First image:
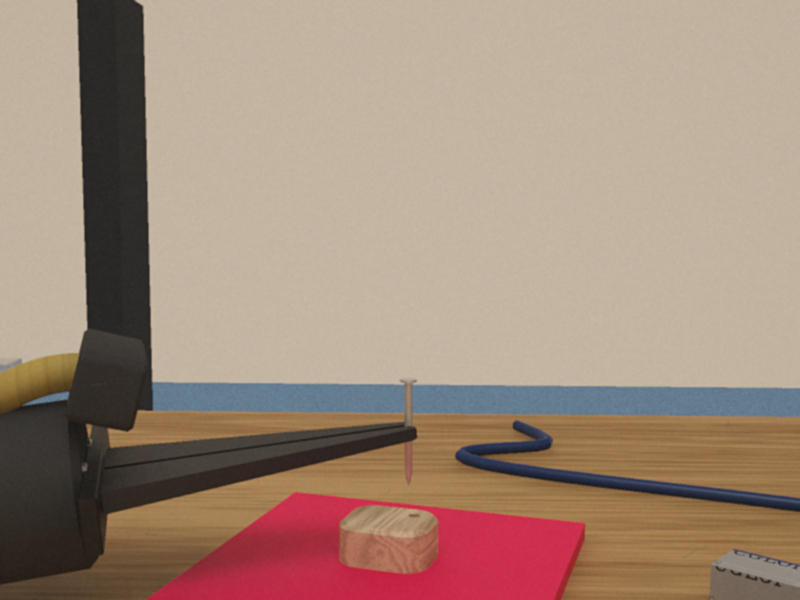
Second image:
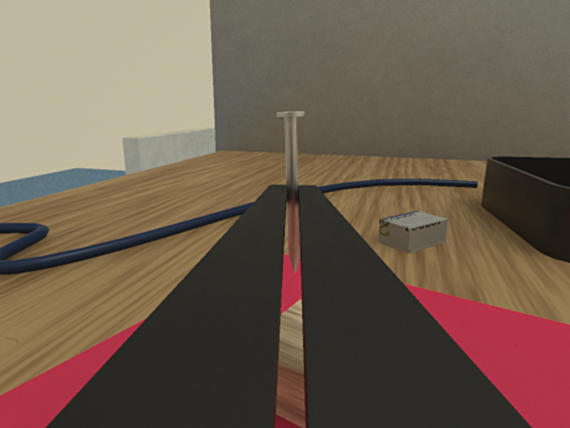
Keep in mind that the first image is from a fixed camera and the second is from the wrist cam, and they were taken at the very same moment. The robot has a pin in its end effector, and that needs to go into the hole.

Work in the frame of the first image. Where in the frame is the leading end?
(408, 485)
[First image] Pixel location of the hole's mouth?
(413, 515)
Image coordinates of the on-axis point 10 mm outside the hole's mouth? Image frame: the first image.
(414, 490)
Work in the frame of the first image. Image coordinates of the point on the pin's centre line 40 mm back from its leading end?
(408, 385)
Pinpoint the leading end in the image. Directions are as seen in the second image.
(295, 272)
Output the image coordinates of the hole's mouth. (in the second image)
(324, 304)
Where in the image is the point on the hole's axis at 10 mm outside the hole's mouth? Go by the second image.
(325, 271)
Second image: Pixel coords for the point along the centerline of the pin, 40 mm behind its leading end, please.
(290, 123)
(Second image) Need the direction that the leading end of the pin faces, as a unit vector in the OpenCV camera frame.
[0.03, 0.97, 0.26]
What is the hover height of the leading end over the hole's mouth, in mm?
9.7 mm
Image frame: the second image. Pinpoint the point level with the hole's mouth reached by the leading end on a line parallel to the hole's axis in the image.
(294, 304)
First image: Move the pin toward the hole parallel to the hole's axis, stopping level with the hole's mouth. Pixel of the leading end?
(408, 508)
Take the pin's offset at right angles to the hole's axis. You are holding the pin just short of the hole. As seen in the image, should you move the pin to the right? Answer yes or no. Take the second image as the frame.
Yes
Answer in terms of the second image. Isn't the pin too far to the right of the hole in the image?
No
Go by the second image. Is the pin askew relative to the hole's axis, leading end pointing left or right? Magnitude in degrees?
Right, 2 deg
